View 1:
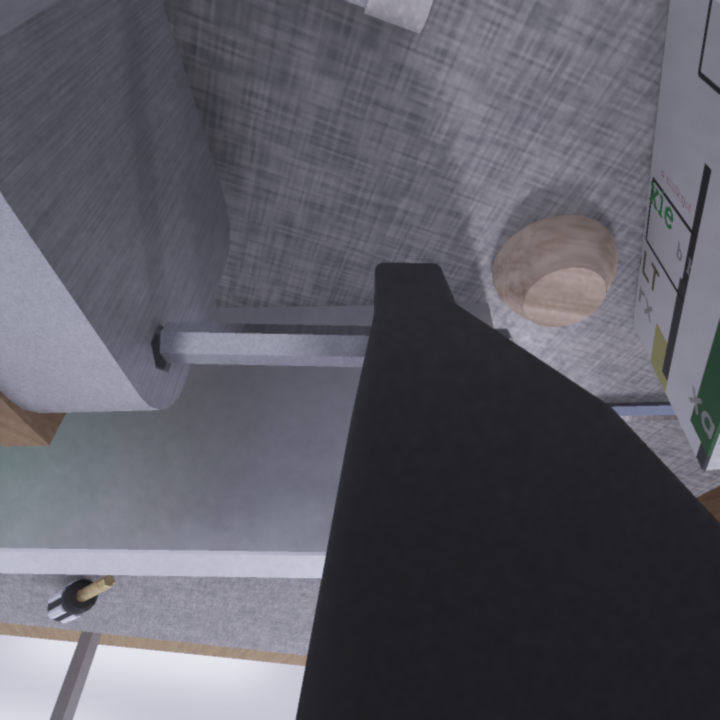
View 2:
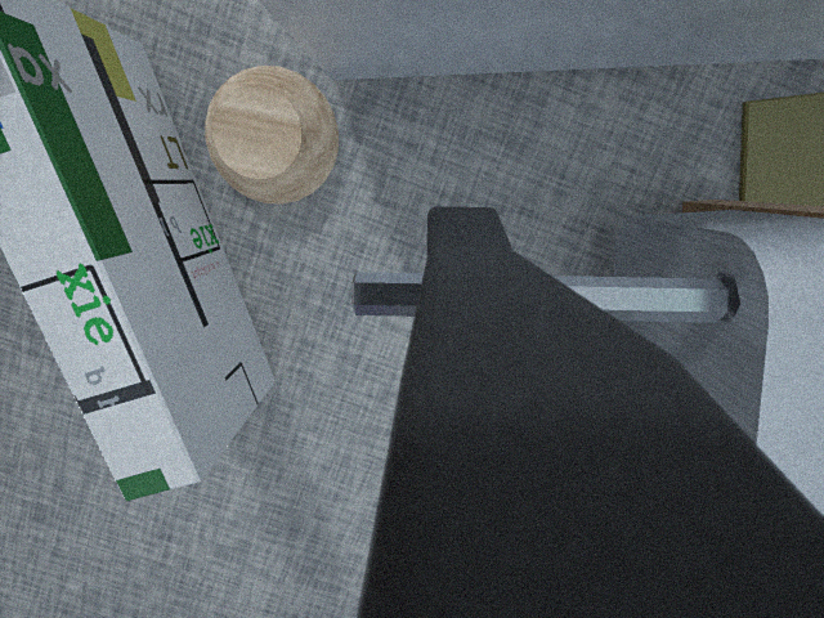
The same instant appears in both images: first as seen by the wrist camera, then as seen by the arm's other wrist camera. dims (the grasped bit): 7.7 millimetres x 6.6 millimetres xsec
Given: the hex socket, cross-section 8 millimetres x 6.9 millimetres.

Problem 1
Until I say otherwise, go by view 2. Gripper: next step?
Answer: Swing the grasped bit's rear end 4.5° down in the image, pivoting on its leading end. Turn it 17.2° counterclockwise, as seen from its rear end. Shift the grasped bit 0.5 mm up in the image and 1.0 mm toward the camera. Then slide it straight in.
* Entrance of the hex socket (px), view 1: [163, 348]
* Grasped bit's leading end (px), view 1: [165, 342]
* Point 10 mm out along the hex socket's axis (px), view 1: [215, 346]
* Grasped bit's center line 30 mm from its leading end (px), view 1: [325, 345]
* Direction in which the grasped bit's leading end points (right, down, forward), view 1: [-1.00, -0.02, 0.02]
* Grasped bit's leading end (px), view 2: [719, 300]
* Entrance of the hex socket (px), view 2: [724, 297]
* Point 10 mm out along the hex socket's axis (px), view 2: [665, 300]
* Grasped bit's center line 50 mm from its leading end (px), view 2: [431, 295]
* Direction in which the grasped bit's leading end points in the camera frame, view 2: [1.00, 0.02, -0.02]
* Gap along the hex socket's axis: 0.4 mm
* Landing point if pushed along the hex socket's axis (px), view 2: [721, 300]
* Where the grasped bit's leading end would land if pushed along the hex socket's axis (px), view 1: [163, 342]
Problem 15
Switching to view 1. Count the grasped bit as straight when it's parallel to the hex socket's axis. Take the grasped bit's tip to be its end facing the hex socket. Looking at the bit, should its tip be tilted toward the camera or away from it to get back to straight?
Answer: away
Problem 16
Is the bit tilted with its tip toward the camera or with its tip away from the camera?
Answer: It's tilted 3.4° with its tip toward the camera.
